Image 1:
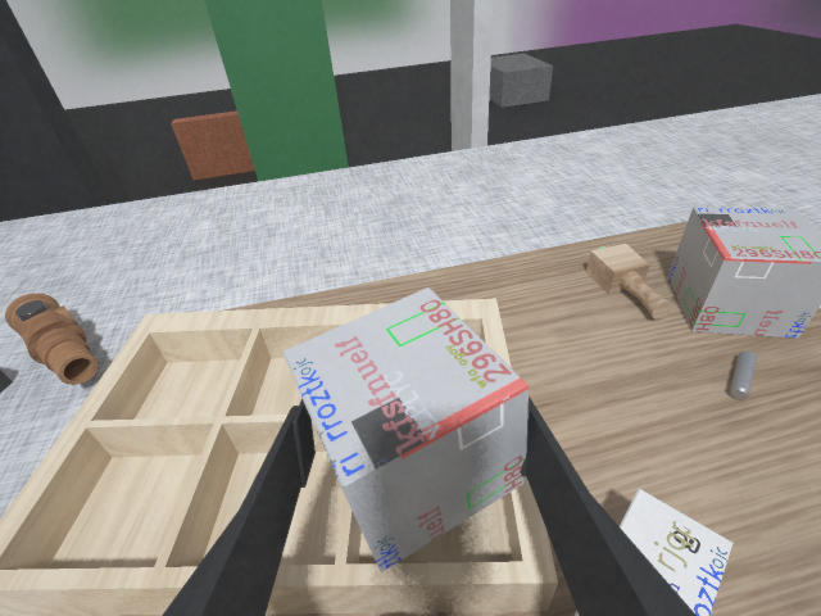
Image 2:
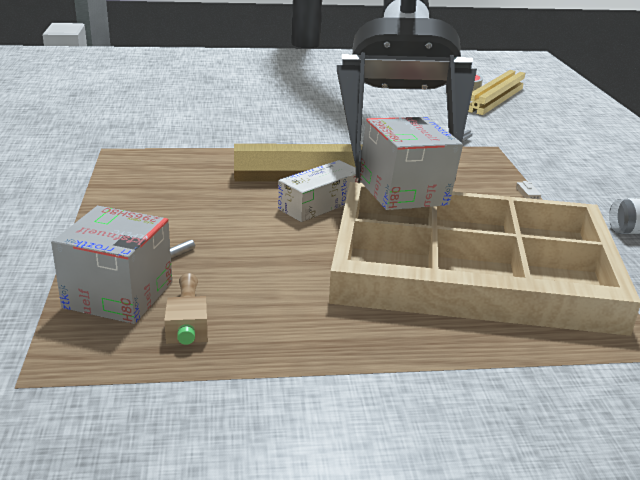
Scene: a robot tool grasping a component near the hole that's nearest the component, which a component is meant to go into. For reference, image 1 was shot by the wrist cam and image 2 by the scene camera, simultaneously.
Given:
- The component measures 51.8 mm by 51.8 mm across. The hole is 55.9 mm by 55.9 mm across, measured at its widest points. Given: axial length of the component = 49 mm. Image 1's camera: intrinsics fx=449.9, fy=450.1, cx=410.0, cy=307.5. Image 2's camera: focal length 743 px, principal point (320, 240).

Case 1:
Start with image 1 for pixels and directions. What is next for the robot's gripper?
Tilt the component's top 4° right, pivoting on its leading end. Twist it 28° clockwise, as seen from its top. Move the component 4.4 mm right. Then push it straight in.
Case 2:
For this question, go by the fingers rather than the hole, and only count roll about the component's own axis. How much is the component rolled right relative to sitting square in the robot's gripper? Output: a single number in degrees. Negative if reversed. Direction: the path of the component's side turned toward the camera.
26
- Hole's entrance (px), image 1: (431, 480)
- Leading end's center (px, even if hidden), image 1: (417, 461)
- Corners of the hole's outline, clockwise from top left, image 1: (362, 418), (498, 414), (522, 561), (345, 564)
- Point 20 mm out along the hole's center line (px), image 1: (429, 449)
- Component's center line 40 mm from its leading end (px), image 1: (399, 387)
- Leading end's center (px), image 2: (402, 191)
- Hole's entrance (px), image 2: (394, 205)
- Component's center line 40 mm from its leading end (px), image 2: (411, 142)
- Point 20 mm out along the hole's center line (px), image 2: (397, 181)
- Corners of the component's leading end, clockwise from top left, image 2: (358, 178), (416, 175), (448, 205), (386, 210)
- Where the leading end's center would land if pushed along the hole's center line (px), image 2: (400, 205)
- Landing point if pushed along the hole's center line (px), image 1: (419, 479)
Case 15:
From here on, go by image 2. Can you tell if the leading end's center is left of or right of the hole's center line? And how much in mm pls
Right, 4.5 mm
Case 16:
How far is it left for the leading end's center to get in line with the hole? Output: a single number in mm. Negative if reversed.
4.5
